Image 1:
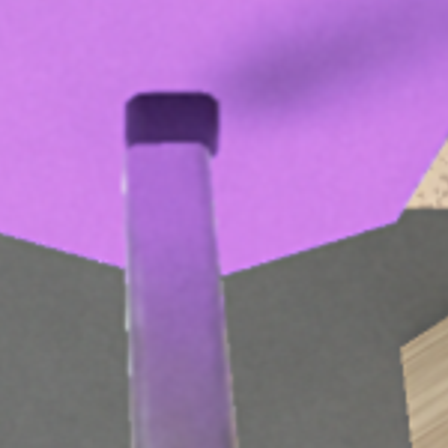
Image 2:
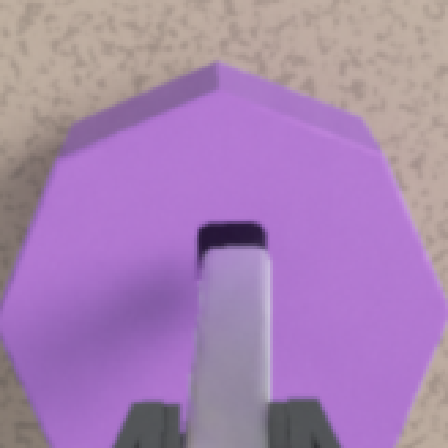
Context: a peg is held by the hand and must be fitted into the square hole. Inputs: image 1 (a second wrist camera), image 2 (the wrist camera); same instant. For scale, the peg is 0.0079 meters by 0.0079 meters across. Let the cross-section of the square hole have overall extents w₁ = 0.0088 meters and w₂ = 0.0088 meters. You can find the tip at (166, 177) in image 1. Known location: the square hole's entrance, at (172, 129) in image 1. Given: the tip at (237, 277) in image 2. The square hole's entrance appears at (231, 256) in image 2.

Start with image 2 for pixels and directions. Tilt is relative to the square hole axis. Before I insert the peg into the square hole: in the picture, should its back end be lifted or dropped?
Lifted
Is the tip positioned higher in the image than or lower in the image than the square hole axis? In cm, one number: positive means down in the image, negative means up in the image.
+0.07
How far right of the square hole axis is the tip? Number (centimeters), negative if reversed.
+0.06
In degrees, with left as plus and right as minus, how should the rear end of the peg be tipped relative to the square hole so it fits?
-2°
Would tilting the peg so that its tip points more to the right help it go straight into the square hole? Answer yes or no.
no
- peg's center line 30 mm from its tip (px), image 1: (180, 405)
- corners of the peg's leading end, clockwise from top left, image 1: (121, 143), (209, 139), (210, 210), (124, 213)
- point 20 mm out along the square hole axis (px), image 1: (172, 281)
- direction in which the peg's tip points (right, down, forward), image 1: [-0.06, -0.50, 0.87]
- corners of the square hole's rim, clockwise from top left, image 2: (195, 222), (266, 221), (267, 290), (196, 292)
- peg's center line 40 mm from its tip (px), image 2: (228, 429)
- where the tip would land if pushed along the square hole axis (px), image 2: (235, 262)
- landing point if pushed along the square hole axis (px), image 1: (166, 123)
